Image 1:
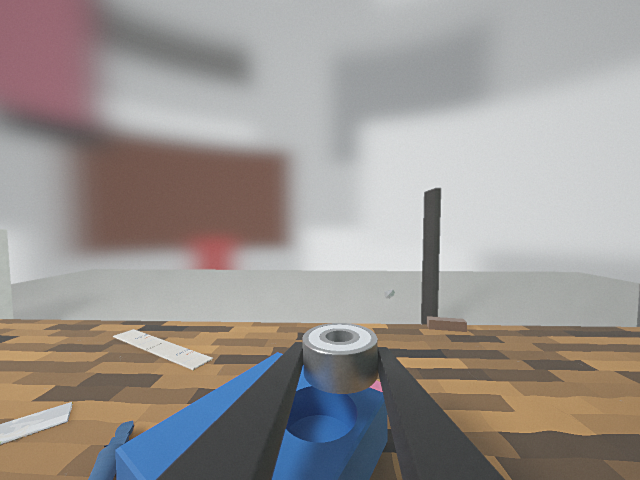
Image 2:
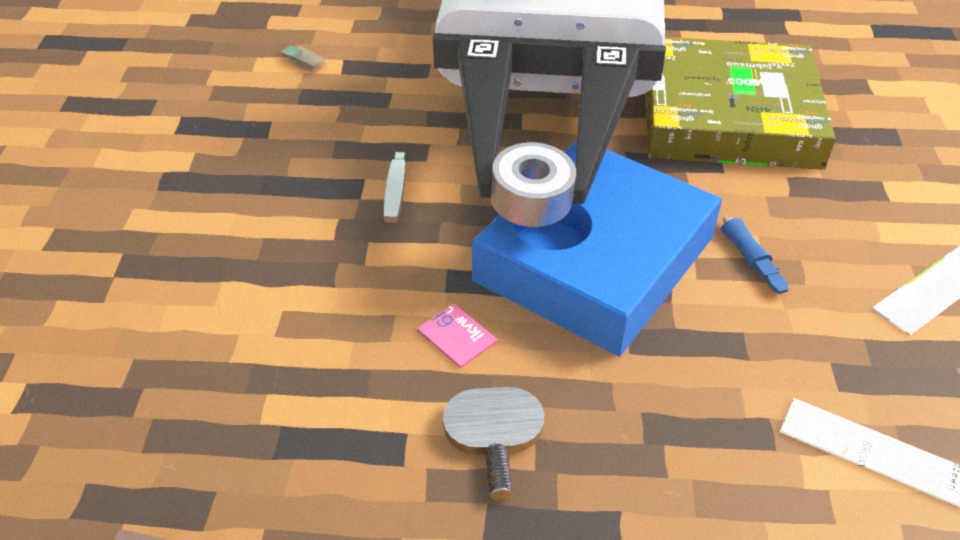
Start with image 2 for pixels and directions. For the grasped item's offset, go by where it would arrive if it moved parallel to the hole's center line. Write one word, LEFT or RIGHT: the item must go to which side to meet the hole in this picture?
RIGHT
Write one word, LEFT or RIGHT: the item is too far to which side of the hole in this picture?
LEFT
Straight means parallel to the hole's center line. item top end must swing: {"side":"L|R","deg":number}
{"side":"L","deg":2}
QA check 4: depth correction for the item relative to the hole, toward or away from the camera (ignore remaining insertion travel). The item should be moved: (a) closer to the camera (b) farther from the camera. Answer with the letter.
b
